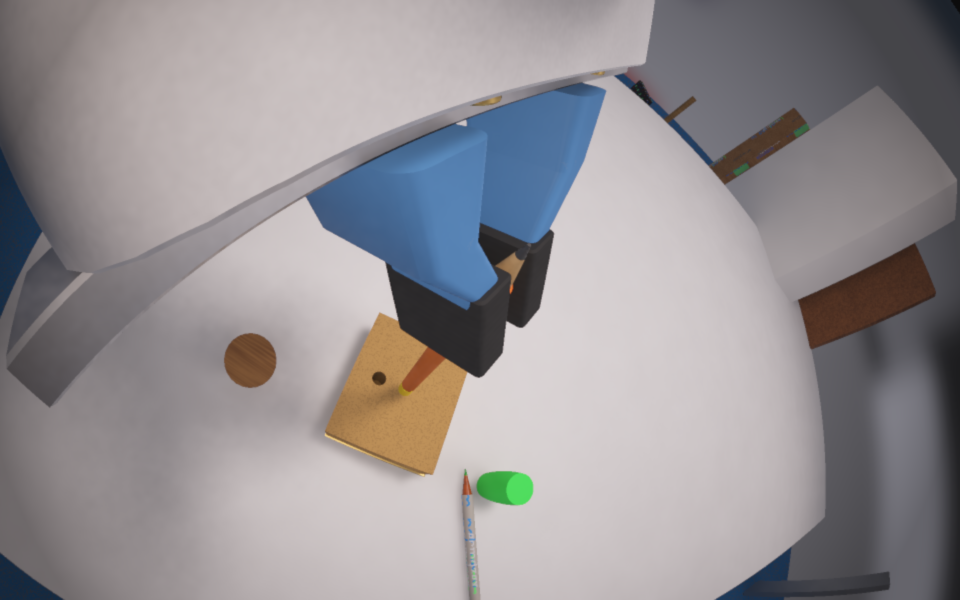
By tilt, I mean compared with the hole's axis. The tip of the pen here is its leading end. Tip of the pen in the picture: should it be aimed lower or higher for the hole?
lower
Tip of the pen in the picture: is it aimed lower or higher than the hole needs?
higher
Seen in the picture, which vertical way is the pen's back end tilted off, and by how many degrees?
Down, 2°
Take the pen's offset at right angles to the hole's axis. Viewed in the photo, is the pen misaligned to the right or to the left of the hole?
Right
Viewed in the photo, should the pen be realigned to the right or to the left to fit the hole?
Left
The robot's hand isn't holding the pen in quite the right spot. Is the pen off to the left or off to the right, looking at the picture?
It's off to the right.
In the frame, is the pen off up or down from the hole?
down
